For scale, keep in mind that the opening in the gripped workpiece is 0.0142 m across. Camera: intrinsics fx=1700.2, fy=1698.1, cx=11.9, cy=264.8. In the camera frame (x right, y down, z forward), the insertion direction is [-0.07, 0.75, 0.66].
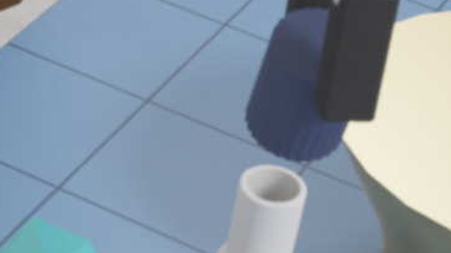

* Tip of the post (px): (273, 185)
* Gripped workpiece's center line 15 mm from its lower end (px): (313, 72)
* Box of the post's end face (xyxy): [240, 164, 306, 206]
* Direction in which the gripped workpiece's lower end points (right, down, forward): [-0.11, 0.57, 0.82]
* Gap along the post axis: 16.3 mm
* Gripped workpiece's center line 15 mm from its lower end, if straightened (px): (308, 59)
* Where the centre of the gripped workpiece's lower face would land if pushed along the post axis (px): (279, 187)

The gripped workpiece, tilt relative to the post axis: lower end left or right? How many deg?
Left, 6°

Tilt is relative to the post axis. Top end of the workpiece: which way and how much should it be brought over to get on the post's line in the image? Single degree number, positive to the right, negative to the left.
-6°

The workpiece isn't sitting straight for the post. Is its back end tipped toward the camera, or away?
Toward

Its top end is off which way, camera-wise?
Toward the camera.
